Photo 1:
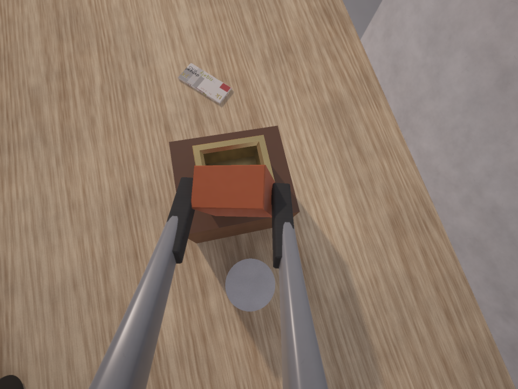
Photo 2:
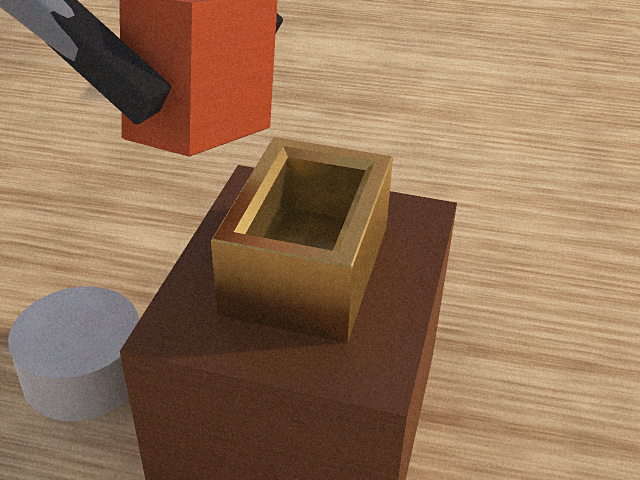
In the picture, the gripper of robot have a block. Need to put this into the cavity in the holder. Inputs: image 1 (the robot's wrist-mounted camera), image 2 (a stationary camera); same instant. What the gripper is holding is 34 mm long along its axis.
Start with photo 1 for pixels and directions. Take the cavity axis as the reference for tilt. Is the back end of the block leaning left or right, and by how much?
Left, 16°
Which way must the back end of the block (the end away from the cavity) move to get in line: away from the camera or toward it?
Away from the camera
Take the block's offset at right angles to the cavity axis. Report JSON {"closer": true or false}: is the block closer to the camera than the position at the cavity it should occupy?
{"closer": true}
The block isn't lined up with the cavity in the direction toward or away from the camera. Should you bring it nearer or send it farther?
Farther
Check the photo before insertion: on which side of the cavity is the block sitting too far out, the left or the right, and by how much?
The right, 8.2 mm
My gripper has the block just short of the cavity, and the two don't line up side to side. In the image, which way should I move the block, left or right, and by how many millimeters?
Left, 8.2 mm
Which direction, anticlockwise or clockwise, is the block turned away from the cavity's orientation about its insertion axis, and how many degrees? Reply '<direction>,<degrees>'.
clockwise,15
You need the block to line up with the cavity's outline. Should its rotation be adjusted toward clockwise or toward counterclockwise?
It should be adjusted toward counterclockwise.
